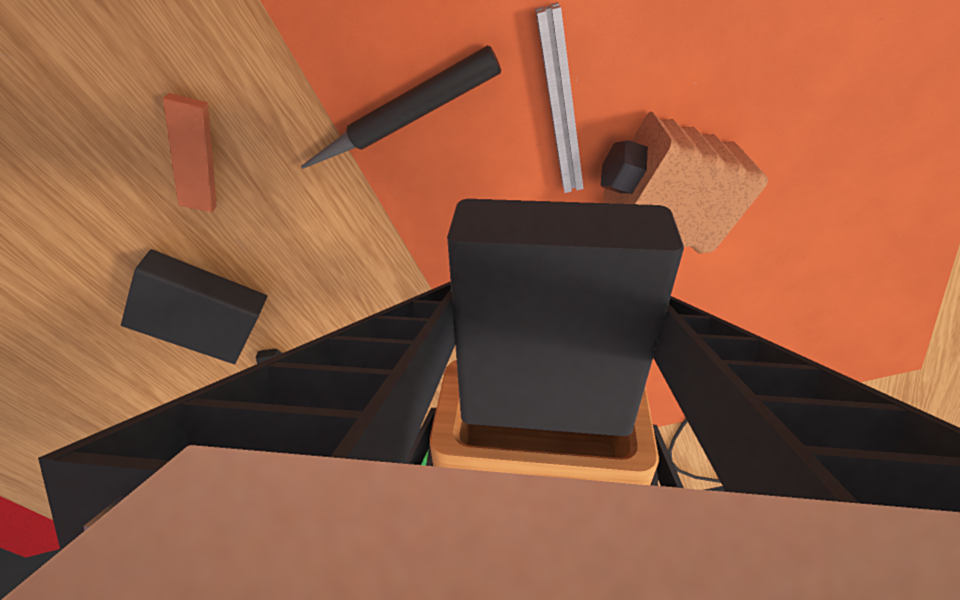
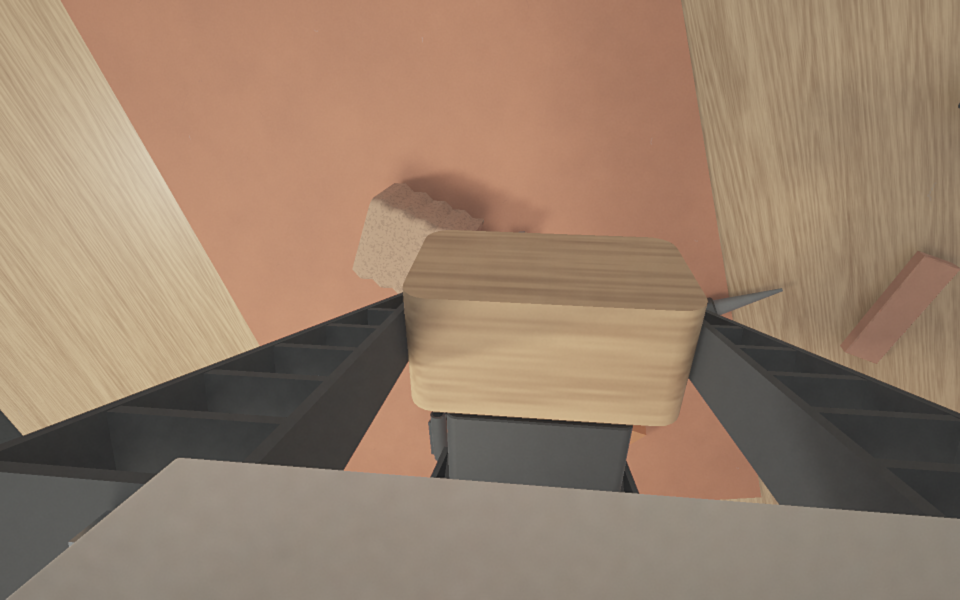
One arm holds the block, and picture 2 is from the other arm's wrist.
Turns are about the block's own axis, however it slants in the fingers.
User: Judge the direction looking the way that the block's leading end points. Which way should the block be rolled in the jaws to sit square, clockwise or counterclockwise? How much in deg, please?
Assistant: 0.0 degrees
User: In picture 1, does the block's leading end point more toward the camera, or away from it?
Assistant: away
